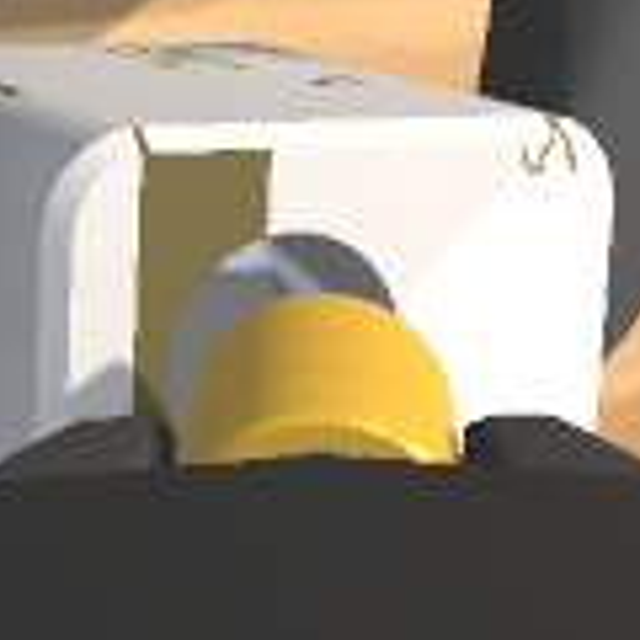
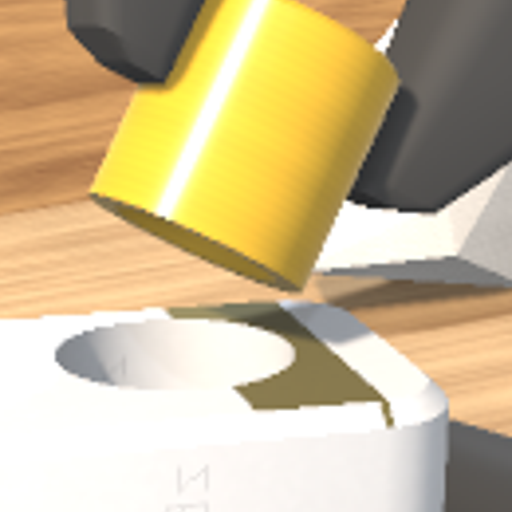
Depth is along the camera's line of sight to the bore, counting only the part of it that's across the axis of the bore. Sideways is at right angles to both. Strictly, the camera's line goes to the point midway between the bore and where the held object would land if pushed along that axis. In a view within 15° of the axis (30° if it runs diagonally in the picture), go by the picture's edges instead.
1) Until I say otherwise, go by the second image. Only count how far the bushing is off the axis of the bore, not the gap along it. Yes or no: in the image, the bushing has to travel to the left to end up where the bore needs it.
Yes

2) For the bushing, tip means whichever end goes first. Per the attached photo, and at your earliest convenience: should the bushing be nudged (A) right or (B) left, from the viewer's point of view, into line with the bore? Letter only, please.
B

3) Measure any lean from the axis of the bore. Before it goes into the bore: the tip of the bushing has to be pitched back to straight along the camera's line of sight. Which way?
Away from the lens

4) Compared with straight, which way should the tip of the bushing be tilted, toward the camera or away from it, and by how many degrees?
Away from the camera, 20°

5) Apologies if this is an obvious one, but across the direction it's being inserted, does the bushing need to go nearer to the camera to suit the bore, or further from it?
nearer

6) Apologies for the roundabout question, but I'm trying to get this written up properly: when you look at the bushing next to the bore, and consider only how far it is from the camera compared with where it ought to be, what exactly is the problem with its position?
It's too far from the camera

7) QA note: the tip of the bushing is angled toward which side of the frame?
Left

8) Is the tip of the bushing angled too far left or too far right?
Too far left

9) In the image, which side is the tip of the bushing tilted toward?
Left
